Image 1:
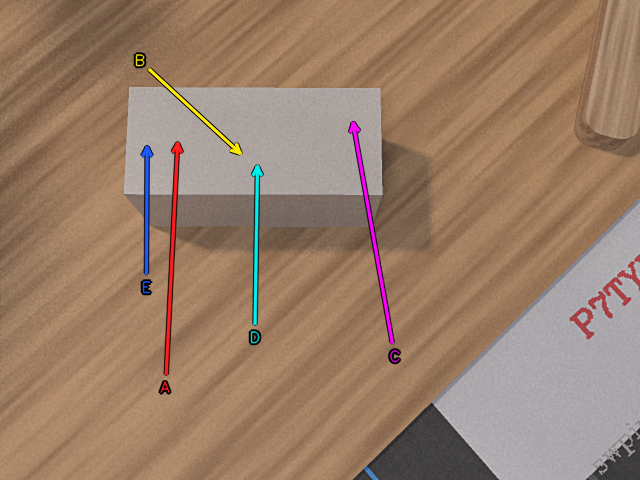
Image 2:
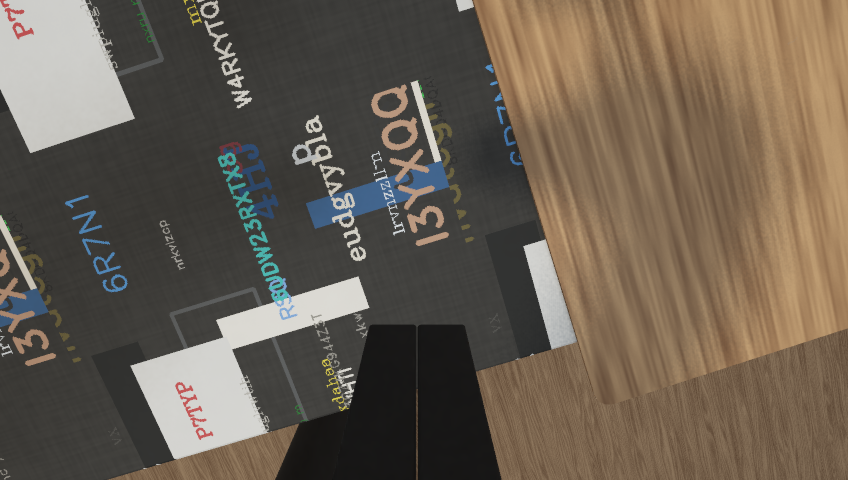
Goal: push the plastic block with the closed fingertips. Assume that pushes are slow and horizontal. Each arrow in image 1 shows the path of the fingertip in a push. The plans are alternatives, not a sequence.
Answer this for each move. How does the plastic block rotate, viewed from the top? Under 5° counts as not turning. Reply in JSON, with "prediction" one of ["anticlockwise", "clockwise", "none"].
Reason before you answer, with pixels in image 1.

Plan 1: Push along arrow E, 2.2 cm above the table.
Center of mass: [258, 161]
Path: [146, 273] to [147, 147]
Looking along the push, its line passes 3.4 cm left of the center of mass.
Pushing on the left turns it clockwise.
Answer: {"prediction": "clockwise"}

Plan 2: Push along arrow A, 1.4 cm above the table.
Center of mass: [258, 161]
Path: [166, 373] to [177, 143]
Looking along the push, its line passes 2.7 cm left of the center of mass.
Pushing on the left turns it clockwise.
Answer: {"prediction": "clockwise"}
